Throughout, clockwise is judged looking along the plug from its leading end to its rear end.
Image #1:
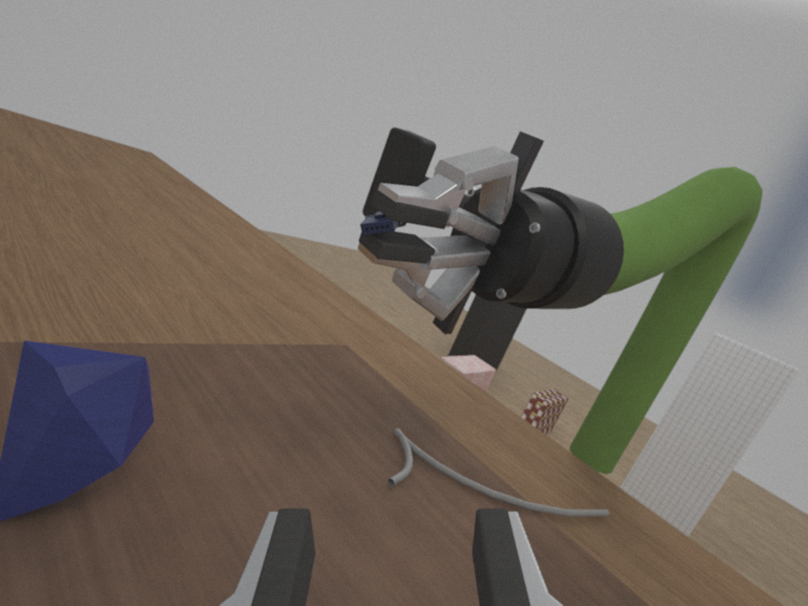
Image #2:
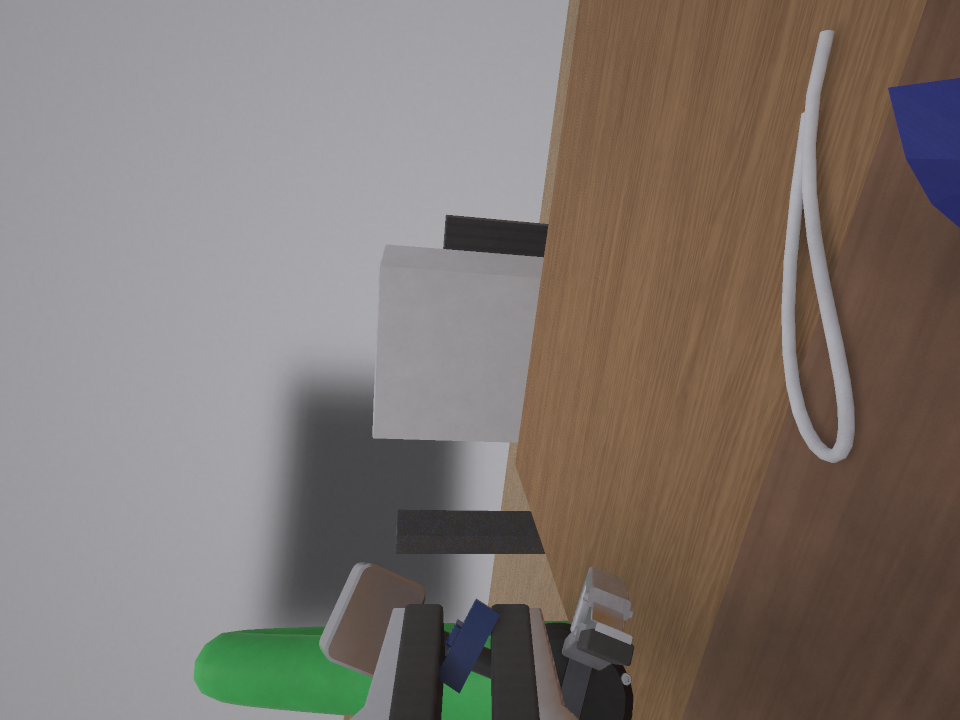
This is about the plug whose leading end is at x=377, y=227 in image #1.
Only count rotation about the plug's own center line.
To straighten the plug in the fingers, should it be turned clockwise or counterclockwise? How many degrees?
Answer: 30 degrees clockwise
